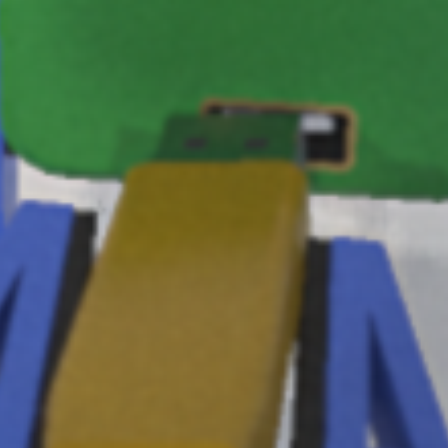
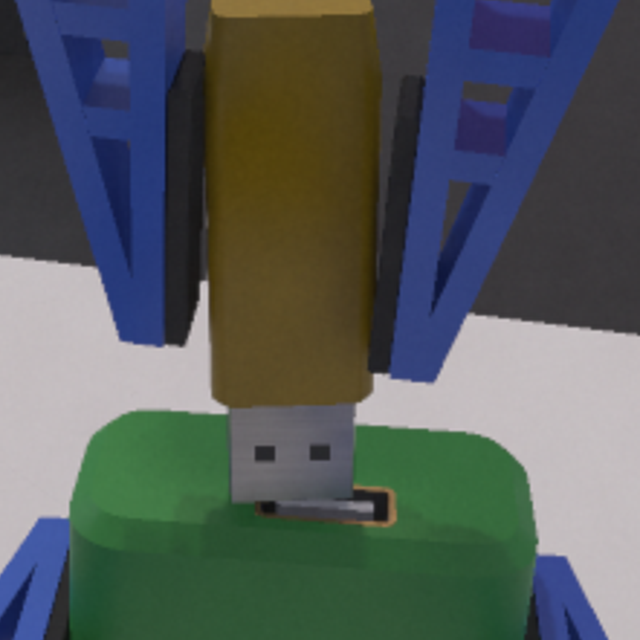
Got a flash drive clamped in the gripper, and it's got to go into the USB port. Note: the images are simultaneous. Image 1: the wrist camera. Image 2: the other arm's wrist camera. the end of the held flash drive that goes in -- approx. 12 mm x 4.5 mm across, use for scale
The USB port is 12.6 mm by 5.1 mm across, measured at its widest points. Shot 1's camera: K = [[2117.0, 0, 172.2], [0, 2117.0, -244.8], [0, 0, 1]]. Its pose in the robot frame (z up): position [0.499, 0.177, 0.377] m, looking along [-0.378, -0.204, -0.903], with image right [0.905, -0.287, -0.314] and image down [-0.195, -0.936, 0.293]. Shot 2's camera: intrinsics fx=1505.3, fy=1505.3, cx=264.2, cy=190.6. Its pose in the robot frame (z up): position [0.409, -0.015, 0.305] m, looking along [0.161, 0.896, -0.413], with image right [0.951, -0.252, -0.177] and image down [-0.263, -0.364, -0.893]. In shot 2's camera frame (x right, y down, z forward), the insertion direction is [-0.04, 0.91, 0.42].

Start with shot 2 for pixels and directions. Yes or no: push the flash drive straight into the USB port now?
No. Swing the flash drive's rear end 3° right, pivoting on its tip. Roll it 7° clockwise, as seen from its rear end. Shift the flash drive 4 mm right. Then push it straight in.
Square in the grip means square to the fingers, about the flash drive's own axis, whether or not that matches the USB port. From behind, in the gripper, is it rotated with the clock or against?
against
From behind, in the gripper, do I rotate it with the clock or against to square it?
with
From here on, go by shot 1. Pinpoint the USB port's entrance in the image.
(276, 134)
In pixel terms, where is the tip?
(236, 136)
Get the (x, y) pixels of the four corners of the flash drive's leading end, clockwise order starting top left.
(166, 114), (302, 111), (306, 158), (171, 160)
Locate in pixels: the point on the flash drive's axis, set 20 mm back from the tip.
(205, 255)
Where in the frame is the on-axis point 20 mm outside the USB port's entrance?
(264, 253)
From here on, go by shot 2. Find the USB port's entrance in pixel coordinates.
(325, 502)
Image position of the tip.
(290, 488)
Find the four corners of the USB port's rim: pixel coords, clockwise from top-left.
(263, 482), (389, 491), (390, 523), (259, 513)
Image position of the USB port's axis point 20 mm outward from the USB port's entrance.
(338, 325)
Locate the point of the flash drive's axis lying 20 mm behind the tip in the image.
(290, 309)
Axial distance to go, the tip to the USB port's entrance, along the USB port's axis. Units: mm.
1 mm
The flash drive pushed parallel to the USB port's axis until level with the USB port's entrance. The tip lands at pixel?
(289, 498)
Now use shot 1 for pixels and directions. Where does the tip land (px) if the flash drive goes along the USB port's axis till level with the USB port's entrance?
(237, 129)
